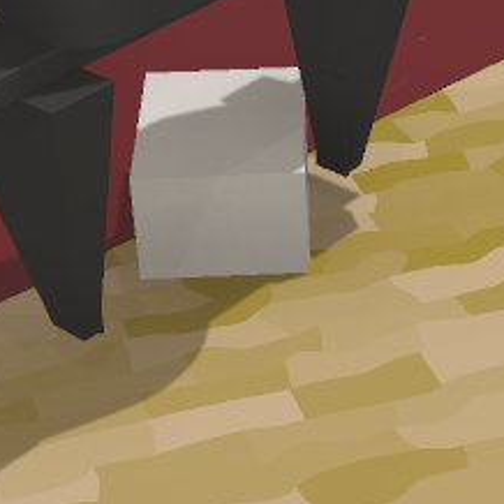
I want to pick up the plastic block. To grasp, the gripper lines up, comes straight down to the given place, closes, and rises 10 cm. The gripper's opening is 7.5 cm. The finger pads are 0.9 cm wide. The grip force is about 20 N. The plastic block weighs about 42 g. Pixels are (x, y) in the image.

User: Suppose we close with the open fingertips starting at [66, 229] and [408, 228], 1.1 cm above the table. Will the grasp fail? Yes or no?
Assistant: No
